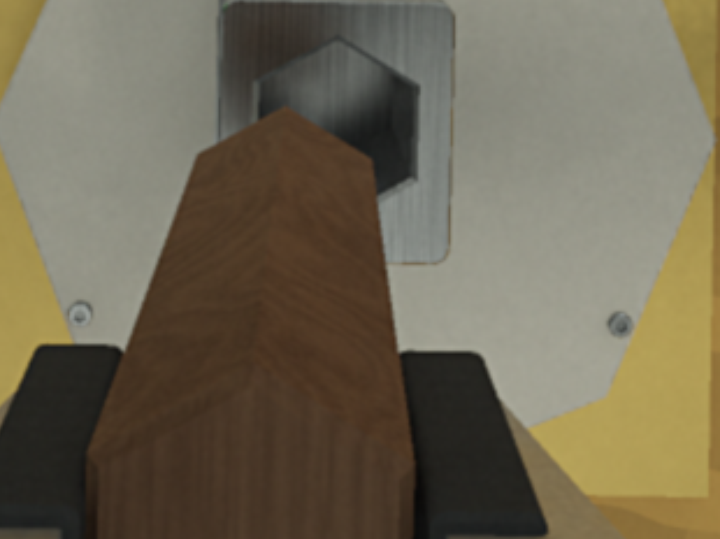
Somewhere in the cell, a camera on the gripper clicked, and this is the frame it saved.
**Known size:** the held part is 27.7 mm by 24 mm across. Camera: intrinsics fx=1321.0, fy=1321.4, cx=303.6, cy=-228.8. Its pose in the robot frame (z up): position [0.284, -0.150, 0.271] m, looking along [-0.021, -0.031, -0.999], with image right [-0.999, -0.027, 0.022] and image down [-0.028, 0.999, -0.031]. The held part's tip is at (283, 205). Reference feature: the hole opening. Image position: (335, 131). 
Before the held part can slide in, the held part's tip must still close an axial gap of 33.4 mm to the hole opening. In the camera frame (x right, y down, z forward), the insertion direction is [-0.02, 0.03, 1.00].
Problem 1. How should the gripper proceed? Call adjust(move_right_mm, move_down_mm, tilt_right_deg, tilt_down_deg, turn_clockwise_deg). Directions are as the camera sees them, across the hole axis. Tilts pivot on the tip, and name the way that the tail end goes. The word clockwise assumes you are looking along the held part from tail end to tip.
adjust(8.8, -2.0, 2, 0, 0)

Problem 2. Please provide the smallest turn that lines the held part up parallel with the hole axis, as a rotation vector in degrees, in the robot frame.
[0, -2, 0]

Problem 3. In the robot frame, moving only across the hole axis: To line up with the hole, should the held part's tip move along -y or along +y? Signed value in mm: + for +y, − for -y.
-2.2

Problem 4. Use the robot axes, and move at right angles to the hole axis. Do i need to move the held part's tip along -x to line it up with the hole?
Yes

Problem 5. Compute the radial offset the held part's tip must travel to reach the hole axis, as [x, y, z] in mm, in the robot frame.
[-8.7, -2.2, 0.0]
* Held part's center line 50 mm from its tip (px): (268, 354)
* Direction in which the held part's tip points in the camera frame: [0.01, 0.03, 1.00]
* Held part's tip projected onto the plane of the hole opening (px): (281, 144)
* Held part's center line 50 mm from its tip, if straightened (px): (286, 354)
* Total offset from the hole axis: 9.0 mm
